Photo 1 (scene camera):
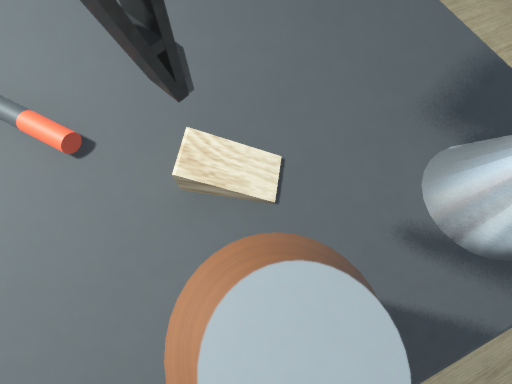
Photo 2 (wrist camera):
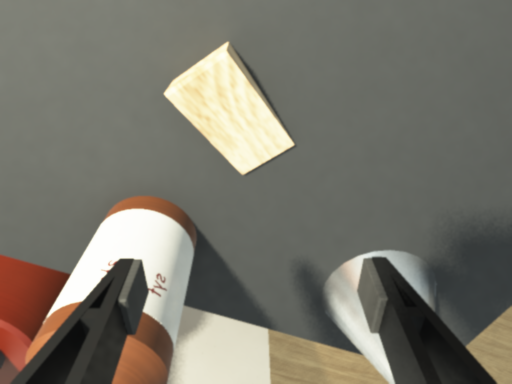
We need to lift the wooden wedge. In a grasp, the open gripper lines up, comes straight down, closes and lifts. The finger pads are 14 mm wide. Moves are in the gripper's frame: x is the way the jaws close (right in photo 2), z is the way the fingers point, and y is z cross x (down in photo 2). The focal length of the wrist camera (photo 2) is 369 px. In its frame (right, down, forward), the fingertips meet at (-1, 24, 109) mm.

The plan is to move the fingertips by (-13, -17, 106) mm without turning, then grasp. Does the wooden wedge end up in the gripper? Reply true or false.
true
